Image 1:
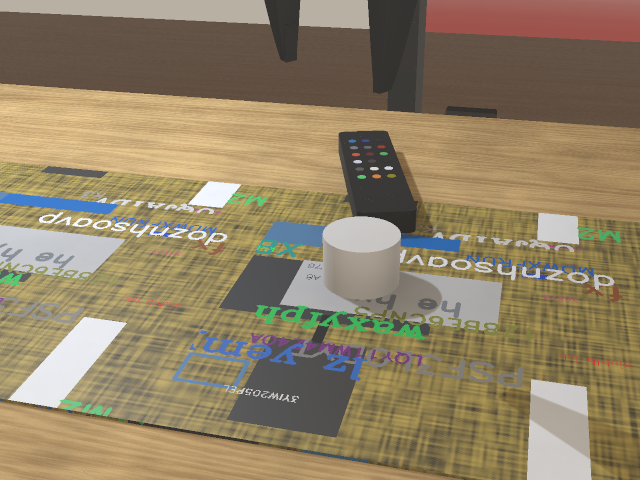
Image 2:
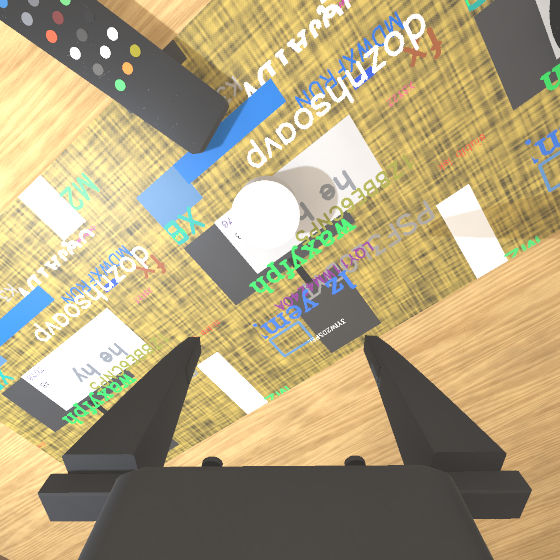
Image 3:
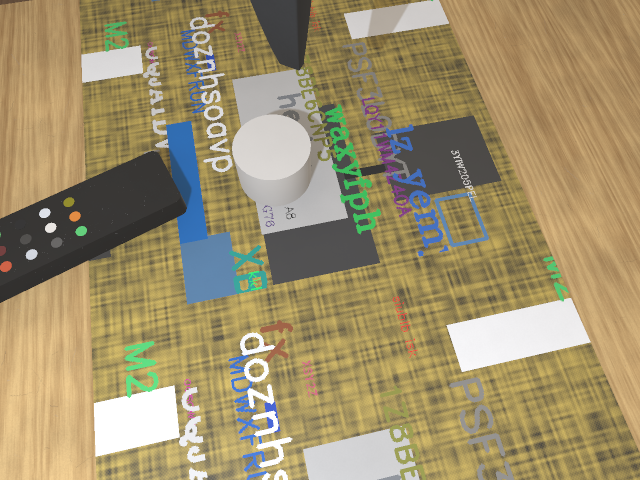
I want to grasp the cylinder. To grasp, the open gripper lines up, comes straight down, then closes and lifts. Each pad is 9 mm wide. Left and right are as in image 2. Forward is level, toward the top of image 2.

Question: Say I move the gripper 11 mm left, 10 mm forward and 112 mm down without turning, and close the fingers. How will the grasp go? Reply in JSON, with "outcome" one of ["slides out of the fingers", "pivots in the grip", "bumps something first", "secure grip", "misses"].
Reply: {"outcome": "misses"}

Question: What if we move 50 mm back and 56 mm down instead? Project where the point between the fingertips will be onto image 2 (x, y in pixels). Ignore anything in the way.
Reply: [281, 358]

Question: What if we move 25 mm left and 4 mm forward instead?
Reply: [227, 336]

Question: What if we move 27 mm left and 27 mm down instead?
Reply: [231, 314]

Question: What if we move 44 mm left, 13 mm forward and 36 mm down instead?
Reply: [200, 286]
